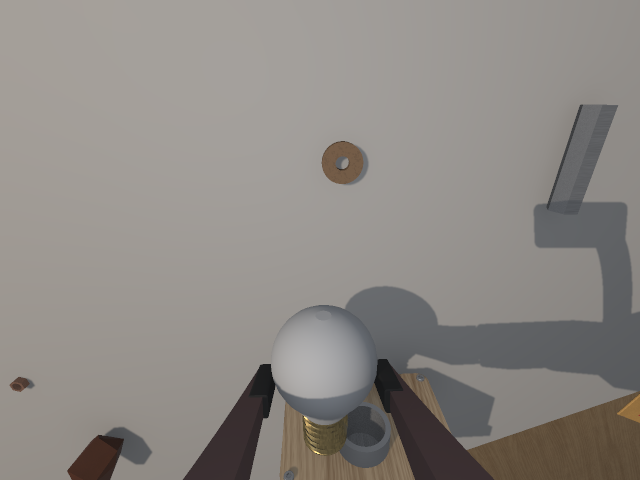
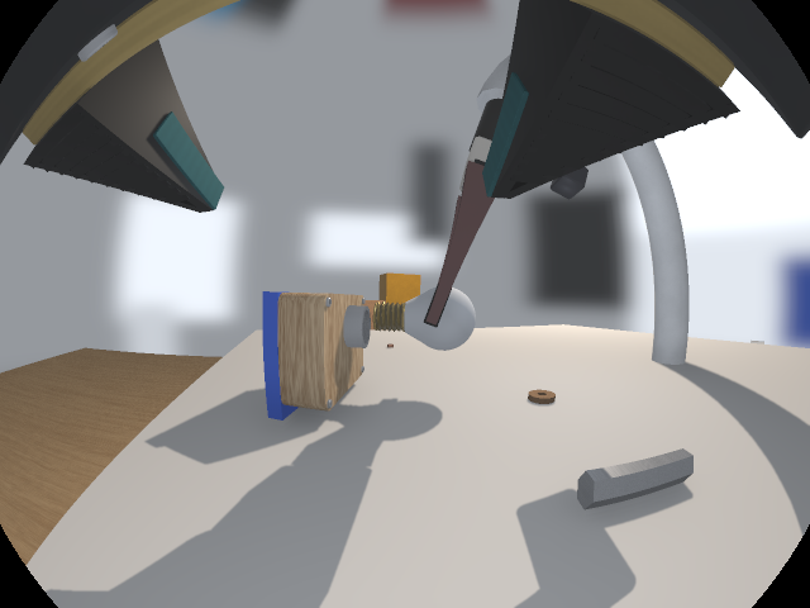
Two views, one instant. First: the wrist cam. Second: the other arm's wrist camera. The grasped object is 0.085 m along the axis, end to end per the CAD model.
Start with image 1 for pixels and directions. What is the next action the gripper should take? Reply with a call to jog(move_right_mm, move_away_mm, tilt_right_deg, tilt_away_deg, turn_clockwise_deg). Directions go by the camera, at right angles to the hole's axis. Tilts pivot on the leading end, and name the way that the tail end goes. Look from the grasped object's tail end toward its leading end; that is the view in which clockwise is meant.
jog(22.7, 9.7, 0, 0, 0)
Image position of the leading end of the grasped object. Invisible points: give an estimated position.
[325, 434]
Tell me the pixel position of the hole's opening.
[363, 424]
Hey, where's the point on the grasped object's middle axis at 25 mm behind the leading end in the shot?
[324, 404]
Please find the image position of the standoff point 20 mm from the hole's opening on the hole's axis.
[364, 401]
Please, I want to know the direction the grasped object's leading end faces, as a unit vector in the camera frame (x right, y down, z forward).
[0.02, 0.92, 0.39]
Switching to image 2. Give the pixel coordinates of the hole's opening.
[366, 327]
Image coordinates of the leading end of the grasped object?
[375, 316]
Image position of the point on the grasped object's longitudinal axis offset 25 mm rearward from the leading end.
[404, 317]
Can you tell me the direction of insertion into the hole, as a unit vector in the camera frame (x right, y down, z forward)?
[-1.00, -0.03, 0.08]
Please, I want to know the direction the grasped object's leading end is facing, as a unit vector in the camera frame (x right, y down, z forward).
[-1.00, -0.03, 0.09]
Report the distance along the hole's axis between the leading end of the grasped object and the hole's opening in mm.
3 mm
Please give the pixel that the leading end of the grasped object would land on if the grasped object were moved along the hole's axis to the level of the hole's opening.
[372, 316]
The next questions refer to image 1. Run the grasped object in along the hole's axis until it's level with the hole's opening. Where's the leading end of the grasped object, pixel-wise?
[325, 438]
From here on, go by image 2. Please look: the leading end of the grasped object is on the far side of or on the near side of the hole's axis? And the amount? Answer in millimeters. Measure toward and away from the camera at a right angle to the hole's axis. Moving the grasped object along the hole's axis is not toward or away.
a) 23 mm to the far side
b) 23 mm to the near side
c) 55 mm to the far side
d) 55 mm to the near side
a
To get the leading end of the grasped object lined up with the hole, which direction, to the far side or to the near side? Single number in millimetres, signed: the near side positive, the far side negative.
23
